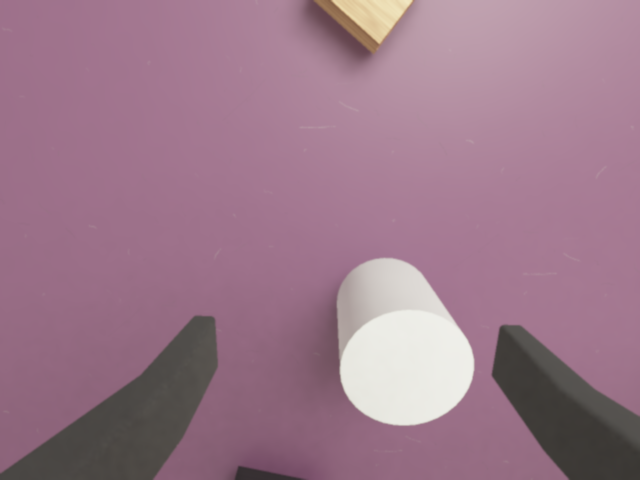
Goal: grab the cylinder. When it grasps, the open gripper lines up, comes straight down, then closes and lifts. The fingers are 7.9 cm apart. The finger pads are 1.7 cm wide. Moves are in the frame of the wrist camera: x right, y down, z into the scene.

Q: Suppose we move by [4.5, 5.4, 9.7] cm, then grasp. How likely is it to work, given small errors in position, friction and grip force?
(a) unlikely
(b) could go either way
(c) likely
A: a

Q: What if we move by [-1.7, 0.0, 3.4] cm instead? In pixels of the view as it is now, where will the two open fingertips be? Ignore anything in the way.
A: [198, 317] and [407, 324]

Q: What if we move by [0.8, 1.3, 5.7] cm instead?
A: [270, 335] and [450, 340]

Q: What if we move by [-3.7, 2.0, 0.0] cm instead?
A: [88, 414] and [365, 423]

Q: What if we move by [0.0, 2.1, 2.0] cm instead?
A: [233, 387] and [467, 395]

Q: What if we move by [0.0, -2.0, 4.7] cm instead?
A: [248, 263] and [440, 268]

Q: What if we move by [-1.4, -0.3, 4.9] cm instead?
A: [215, 303] and [404, 308]
